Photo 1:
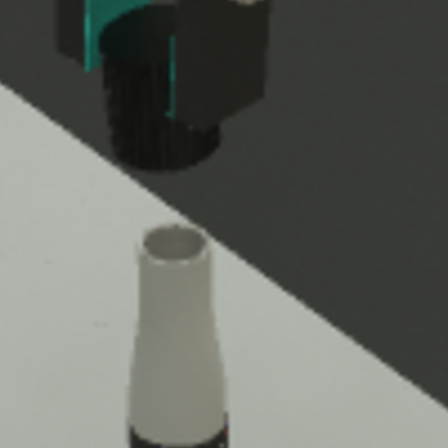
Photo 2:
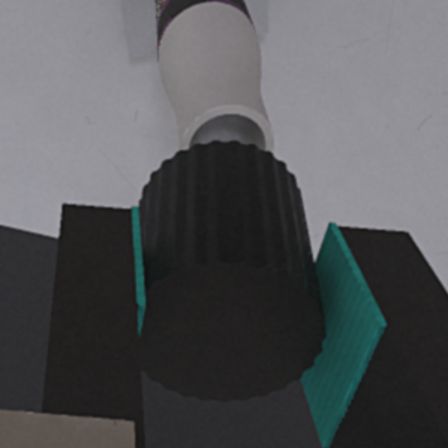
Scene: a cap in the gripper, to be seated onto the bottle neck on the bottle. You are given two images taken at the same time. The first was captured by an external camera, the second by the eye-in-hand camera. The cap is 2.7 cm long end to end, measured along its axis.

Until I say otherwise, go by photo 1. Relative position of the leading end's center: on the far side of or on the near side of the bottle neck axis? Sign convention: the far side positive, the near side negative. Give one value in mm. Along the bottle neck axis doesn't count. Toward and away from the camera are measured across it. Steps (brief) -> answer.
Photo 1: leading end at (165,140), bottle neck at (174,243)
Photo 2: leading end at (218,211), bottle neck at (226,149)
Let g be the gap along the axis, d the offset away from photo 1's camera, and s the offset to the right in photo 1
s ≈ -1.6 mm
In photo 1 it looks 21.7 mm out along the axis: 0.81 g + 0.59 d = 21.7
In photo 2 it looks 8.5 mm out along the axis: 0.47 g - 0.82 d - 0.33 s = 8.5
Solving: g = 23.9 mm, d = 4.0 mm
Final answer: 4.0
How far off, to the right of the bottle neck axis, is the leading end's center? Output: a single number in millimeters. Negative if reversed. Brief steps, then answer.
Leading end at (165,140), bottle neck at (174,243)
Gap along the axis ≈ 24.0 mm
Pushed straight on, it lands at (167,232)
Its miss has a component of 7.2 px left
Scale that way ≈ 4.65 px/mm
Offset = 7.2 / 4.65 = 1.5 mm
Final answer: -1.5
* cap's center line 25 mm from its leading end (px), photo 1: (154,41)
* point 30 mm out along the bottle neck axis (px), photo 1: (173,127)
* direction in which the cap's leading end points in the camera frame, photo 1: [0.11, 0.83, 0.55]
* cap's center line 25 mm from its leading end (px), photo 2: (221,327)
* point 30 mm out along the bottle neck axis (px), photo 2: (246,246)
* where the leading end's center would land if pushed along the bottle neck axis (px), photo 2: (206,138)
